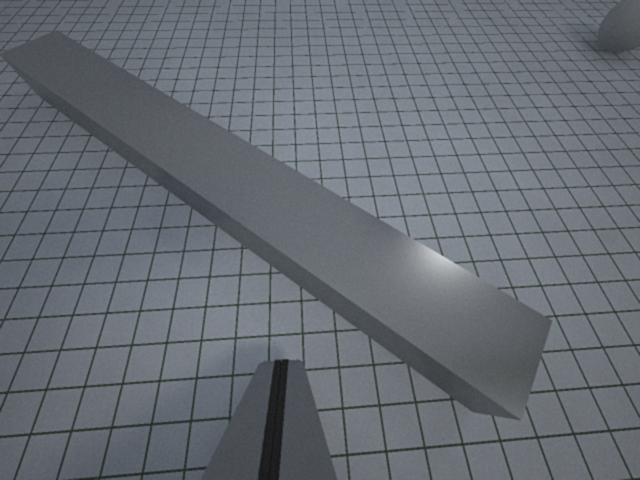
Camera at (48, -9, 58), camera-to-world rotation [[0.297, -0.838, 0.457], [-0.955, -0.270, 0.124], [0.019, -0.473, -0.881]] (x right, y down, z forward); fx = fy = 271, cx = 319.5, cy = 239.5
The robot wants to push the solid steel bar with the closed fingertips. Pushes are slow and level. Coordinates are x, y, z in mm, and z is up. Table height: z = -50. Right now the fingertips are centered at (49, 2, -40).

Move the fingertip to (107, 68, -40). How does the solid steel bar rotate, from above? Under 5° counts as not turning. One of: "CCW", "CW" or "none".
none

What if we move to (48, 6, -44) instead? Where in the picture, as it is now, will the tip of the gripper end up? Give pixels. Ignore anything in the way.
(272, 369)

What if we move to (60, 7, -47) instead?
(282, 335)
